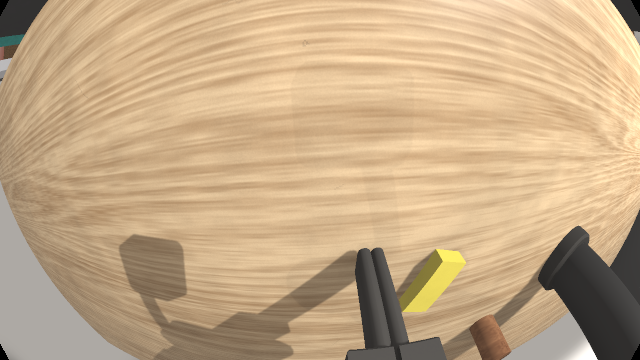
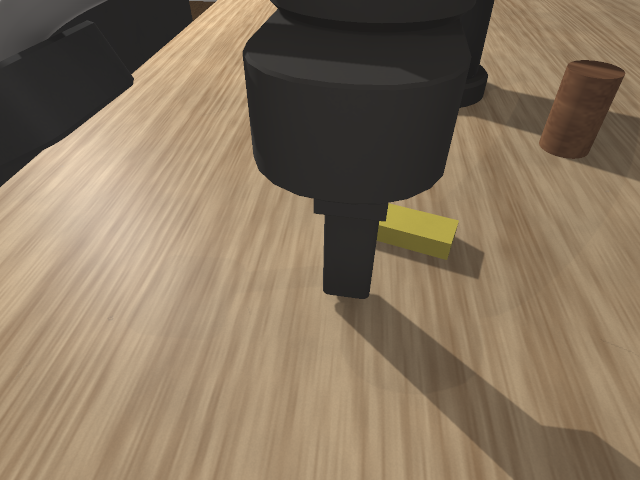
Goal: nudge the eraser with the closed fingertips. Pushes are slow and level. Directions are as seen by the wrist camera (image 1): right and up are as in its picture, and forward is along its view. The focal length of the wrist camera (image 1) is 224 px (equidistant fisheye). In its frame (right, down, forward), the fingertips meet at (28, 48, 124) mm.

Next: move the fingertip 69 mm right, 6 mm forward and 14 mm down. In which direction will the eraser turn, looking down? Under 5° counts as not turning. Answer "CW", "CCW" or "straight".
CW
